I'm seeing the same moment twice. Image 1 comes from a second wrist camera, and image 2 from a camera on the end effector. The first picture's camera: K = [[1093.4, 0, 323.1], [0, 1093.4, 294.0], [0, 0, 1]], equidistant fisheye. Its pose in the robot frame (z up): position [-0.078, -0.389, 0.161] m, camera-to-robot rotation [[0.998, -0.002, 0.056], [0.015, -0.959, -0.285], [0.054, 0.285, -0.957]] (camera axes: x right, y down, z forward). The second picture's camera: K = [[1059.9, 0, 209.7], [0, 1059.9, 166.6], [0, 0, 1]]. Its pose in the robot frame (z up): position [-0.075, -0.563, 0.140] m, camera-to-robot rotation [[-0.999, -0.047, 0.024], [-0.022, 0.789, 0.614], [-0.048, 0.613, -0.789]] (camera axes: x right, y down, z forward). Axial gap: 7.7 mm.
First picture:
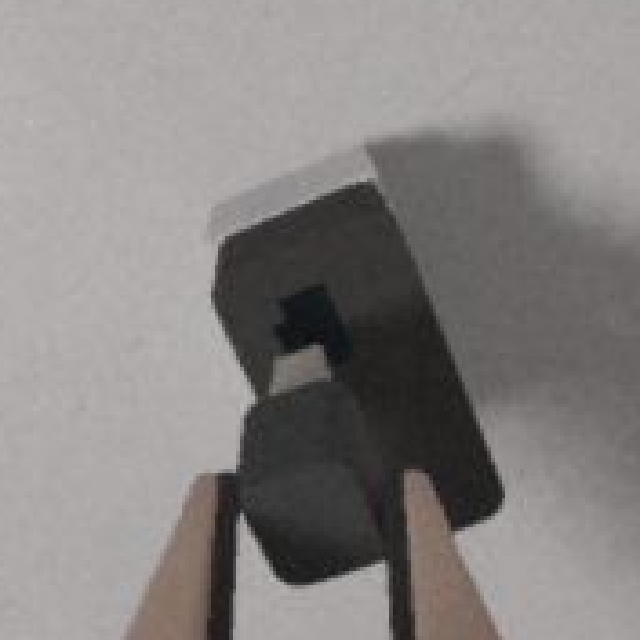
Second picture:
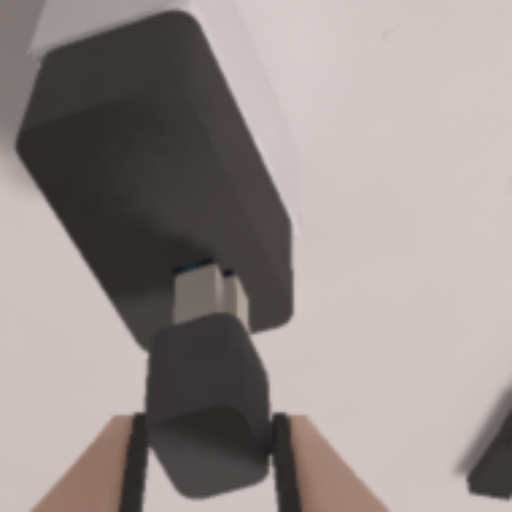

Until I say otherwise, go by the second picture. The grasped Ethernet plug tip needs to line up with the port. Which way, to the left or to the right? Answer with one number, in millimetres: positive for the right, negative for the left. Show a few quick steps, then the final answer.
Tip at (209, 296), port at (205, 288)
Gap along the axis ≈ 7.7 mm
Pushed straight in, it lands at (211, 263)
Its miss has a component of 4.4 px to the right
Scale that way ≈ 6.02 px/mm
Offset = 4.4 / 6.02 = 0.7 mm
Final answer: -0.7

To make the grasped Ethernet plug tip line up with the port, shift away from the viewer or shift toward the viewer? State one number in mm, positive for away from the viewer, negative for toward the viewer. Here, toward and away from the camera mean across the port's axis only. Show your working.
The second picture: tip at (209, 296), port at (205, 288)
The first picture: tip at (312, 386), port at (317, 328)
Let g be the gap along the axis, d the offset away from the second picture's camera, and s the offset to the right in the second picture
s ≈ 0.7 mm
In the second picture it looks 1.2 mm out along the axis: 0.7 g + 0.71 d = 1.2
In the first picture it looks 7.9 mm out along the axis: 0.32 g - 0.93 d - 0.18 s = 7.9
Solving: g = 7.8 mm, d = -6.0 mm
Final answer: 6.0

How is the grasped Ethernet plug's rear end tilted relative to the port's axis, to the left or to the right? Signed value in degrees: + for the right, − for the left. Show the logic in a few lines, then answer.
Tip at (209, 296)
30 mm back along its center line: (208, 434)
If it were straight, that would be at (198, 452)
The difference has a component of 9.2 px to the right
At about 7.39 px/mm, that's 9.2 / 7.39 = 1.2 mm
Its rear end leans asin(1.2 / 30) = 2° that way, so its tip points to the left
Final answer: 2

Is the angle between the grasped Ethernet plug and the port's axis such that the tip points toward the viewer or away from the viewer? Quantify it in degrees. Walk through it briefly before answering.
Tip at (209, 296)
30 mm back along its center line: (208, 434)
If it were straight, that would be at (198, 452)
The difference has a component of 16.8 px toward the viewer
At about 4.65 px/mm, that's 16.8 / 4.65 = 3.6 mm
Its rear end leans asin(3.6 / 30) = 7° that way, so its tip points away from the viewer
Final answer: Away, 7 degrees
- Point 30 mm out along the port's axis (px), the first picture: (329, 408)
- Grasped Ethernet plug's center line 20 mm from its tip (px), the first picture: (312, 463)
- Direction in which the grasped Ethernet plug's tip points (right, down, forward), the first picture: [-0.01, -0.40, 0.92]
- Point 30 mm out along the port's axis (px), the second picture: (194, 433)
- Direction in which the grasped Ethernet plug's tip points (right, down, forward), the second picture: [0.00, -0.52, 0.86]
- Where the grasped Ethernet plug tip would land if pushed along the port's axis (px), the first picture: (310, 367)

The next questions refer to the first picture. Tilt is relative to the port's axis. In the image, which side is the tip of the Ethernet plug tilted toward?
Right

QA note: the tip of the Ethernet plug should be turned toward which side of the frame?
Left
